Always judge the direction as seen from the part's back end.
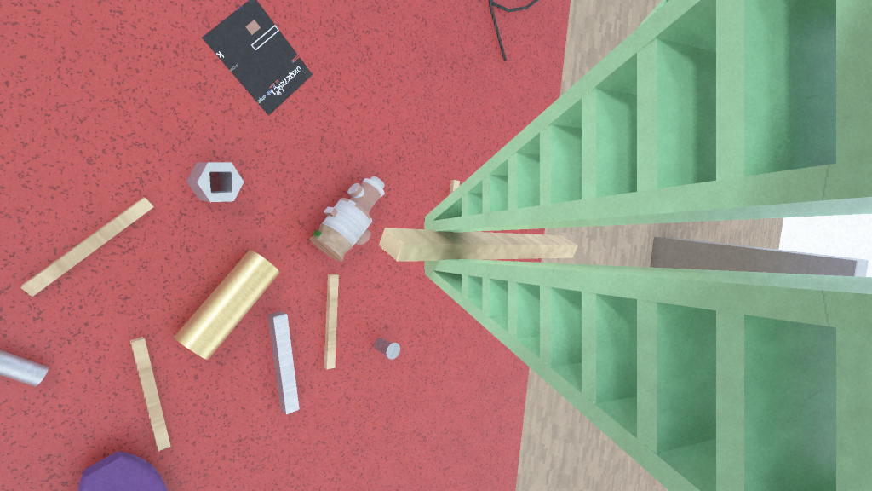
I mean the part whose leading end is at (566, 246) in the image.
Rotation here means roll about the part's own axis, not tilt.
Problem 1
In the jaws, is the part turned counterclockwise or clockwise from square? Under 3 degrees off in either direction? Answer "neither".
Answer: clockwise

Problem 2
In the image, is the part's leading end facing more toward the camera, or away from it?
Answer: away
